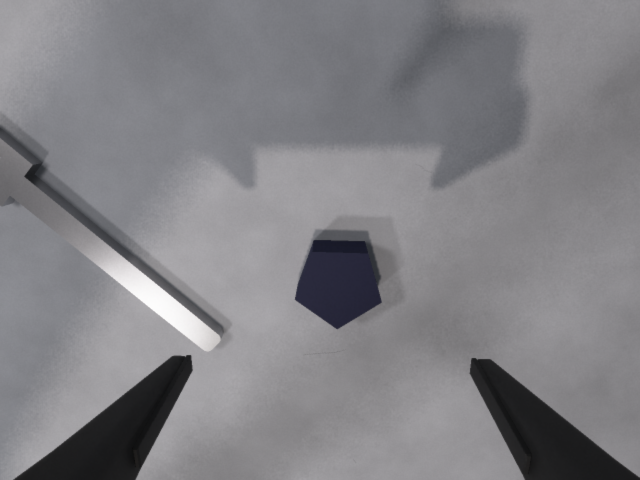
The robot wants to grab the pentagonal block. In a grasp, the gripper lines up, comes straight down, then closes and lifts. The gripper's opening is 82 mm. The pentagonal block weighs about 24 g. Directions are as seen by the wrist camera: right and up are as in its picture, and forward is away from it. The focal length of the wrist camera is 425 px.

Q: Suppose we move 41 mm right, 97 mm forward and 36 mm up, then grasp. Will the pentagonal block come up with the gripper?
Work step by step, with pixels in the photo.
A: Open fingertips: [325, 241] and [482, 241]
Their height above the table: 6 mm
Way in: a finger hits the pentagonal block at [322, 253].
Answer: No

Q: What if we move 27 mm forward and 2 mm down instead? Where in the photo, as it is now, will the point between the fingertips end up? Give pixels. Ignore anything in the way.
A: [328, 346]
